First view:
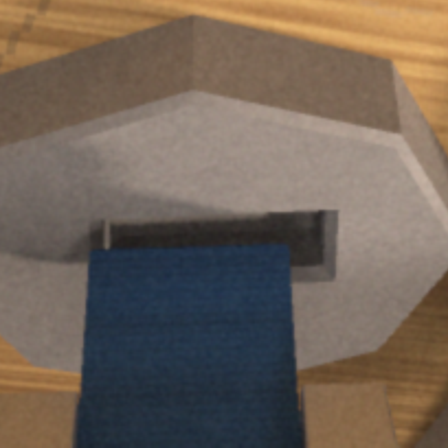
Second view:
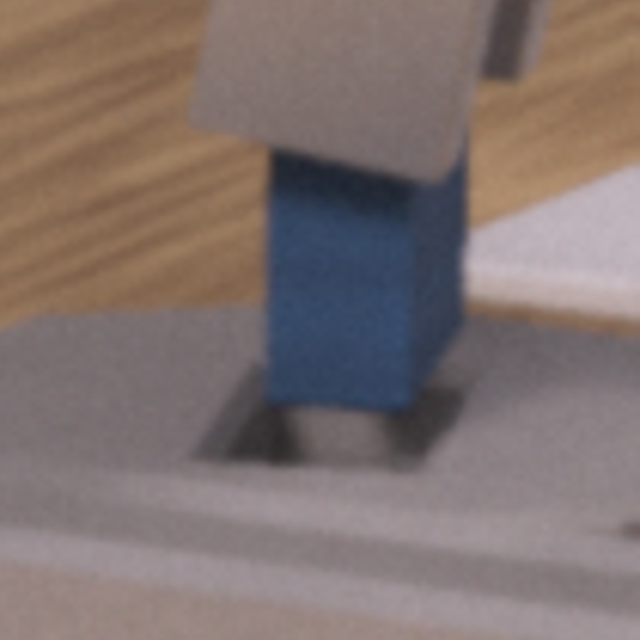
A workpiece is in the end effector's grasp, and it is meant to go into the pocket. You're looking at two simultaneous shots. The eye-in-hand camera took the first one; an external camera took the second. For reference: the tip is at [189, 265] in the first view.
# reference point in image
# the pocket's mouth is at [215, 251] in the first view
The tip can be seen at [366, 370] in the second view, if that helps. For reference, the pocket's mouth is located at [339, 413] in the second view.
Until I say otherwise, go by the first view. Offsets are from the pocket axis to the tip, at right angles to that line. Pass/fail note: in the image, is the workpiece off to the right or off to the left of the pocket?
Off to the left
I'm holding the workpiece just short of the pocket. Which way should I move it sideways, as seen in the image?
Right.
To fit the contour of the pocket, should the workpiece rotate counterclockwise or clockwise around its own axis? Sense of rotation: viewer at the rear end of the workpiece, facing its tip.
counterclockwise
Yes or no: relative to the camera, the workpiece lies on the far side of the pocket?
No
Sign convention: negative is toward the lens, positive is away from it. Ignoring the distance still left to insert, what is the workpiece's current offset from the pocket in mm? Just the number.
-0.9
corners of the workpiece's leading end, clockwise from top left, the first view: [95, 248], [282, 243], [279, 280], [98, 286]
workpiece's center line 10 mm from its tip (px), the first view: [189, 390]
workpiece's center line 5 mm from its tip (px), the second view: [368, 268]
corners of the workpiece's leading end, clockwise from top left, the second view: [336, 329], [454, 335], [399, 414], [275, 406]
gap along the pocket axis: 1.6 mm
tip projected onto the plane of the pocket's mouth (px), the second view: [366, 403]
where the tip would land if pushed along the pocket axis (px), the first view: [189, 246]
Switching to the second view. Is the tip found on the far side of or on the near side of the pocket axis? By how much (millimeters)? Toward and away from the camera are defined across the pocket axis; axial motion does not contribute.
2.0 mm to the far side
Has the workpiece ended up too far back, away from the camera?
Yes
